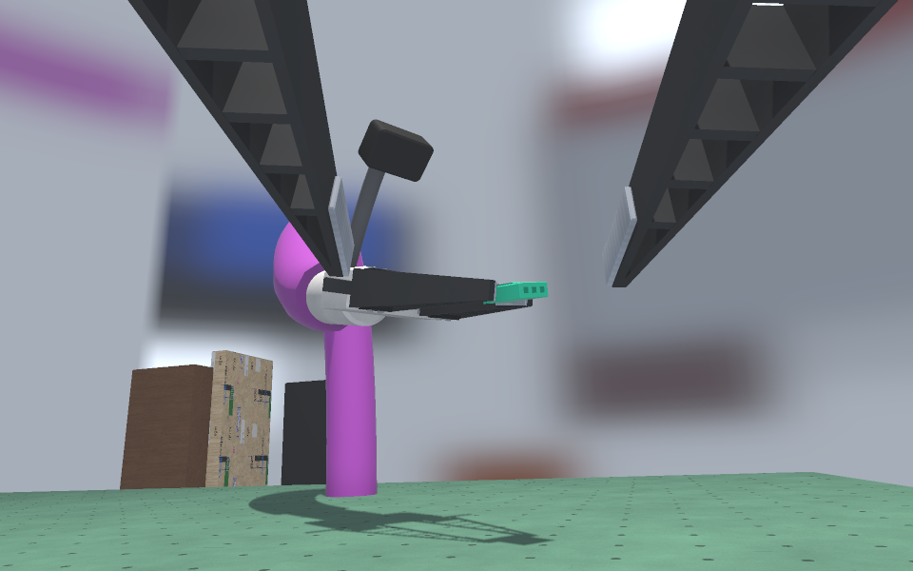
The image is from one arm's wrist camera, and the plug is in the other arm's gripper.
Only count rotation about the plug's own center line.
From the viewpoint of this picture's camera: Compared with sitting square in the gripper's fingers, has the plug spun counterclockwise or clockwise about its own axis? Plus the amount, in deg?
counterclockwise, 9 degrees
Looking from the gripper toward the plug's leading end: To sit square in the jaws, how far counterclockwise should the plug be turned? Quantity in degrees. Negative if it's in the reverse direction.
9
